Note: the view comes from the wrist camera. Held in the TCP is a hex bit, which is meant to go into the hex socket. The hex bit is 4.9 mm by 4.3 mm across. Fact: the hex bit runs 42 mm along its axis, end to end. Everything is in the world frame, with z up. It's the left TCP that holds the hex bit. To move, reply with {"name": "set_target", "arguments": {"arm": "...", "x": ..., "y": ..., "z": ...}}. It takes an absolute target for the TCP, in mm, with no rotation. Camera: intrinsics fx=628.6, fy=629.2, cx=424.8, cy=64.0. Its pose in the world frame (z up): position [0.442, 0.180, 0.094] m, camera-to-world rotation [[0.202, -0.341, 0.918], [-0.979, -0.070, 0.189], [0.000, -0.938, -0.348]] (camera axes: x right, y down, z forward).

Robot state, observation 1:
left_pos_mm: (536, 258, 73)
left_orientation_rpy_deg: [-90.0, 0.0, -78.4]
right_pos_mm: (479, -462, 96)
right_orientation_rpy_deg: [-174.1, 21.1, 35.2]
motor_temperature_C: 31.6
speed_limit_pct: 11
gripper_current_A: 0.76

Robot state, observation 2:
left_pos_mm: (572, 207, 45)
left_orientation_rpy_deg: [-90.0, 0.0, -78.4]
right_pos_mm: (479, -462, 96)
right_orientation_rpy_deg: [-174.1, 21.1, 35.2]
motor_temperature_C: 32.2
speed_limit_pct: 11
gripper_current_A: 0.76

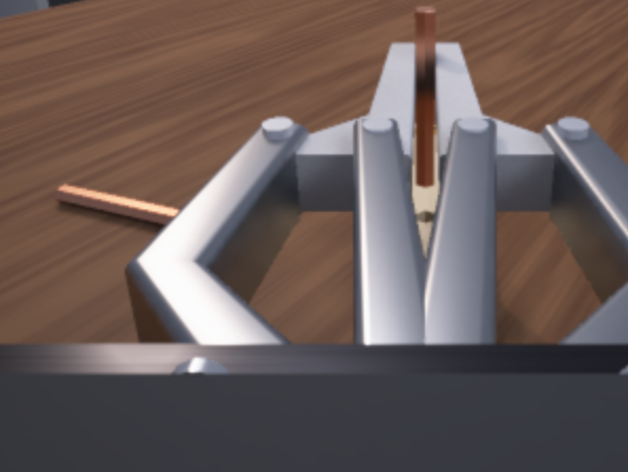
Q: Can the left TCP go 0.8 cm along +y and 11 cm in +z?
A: {"name": "set_target", "arguments": {"arm": "left", "x": 572, "y": 215, "z": 155}}
